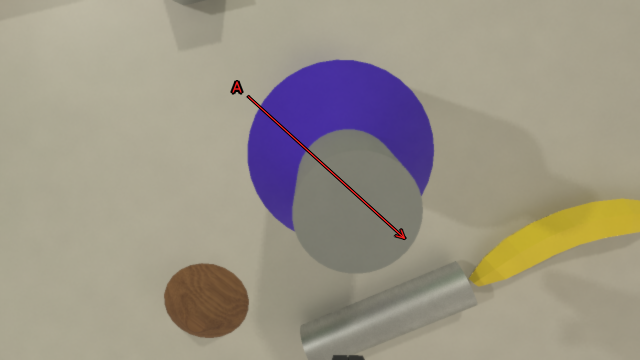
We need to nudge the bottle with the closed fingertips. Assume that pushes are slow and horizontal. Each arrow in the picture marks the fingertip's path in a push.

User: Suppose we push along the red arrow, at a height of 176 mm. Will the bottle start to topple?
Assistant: Yes.

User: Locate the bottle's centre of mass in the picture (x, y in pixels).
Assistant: (333, 131)
